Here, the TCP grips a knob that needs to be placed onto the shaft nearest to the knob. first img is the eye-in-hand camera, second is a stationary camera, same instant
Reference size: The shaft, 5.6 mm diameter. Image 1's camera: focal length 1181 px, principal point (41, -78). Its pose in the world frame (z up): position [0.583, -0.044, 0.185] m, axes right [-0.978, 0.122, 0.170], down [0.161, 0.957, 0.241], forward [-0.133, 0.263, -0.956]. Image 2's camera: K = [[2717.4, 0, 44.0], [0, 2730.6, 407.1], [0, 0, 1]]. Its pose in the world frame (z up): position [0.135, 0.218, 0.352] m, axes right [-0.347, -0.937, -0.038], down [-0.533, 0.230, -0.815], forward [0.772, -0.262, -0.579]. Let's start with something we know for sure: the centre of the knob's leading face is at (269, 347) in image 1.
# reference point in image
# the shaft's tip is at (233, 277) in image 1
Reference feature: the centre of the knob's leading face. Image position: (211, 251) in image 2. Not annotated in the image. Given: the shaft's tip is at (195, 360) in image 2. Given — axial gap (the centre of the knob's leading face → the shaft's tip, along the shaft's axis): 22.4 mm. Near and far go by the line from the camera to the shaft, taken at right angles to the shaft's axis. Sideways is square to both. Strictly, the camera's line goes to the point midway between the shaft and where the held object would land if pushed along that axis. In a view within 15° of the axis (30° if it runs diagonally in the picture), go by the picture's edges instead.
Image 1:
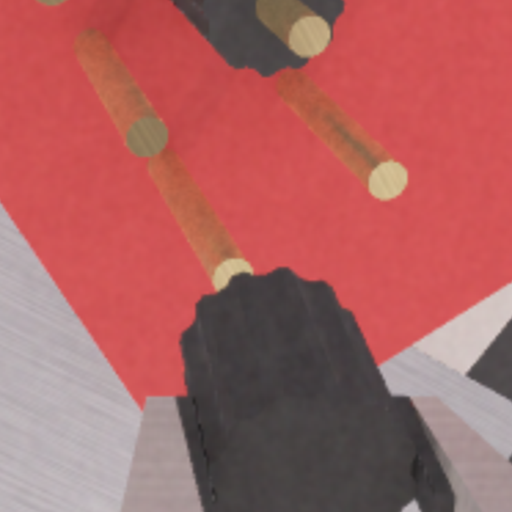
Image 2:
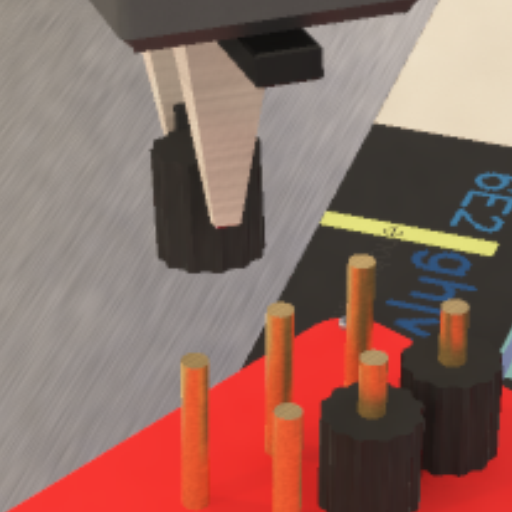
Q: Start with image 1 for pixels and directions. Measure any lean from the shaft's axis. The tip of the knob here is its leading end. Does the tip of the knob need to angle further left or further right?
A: Further left

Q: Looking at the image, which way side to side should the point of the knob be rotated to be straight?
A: Left

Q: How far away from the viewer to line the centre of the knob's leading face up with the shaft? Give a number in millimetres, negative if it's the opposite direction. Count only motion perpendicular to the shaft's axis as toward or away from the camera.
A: 5.5

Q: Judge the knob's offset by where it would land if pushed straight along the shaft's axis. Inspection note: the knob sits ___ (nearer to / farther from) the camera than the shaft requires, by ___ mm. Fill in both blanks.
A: Nearer to, 5.5 mm

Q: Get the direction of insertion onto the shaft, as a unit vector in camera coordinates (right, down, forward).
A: [-0.17, -0.24, 0.96]

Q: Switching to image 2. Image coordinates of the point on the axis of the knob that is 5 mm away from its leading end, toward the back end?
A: (210, 228)

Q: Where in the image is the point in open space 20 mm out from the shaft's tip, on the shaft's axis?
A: (194, 274)

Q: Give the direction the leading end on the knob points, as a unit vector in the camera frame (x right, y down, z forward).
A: [0.08, 0.89, 0.45]

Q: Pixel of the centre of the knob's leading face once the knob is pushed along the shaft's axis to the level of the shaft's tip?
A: (211, 347)

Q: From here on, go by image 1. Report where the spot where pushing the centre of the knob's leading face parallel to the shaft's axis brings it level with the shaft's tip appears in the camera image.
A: (210, 250)

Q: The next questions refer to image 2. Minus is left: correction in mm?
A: -3.3 mm

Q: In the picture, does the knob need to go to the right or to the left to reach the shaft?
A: It needs to go to the left.

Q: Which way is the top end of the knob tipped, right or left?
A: It's tipped left.

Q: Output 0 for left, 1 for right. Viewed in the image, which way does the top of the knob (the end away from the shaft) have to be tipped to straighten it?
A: 1
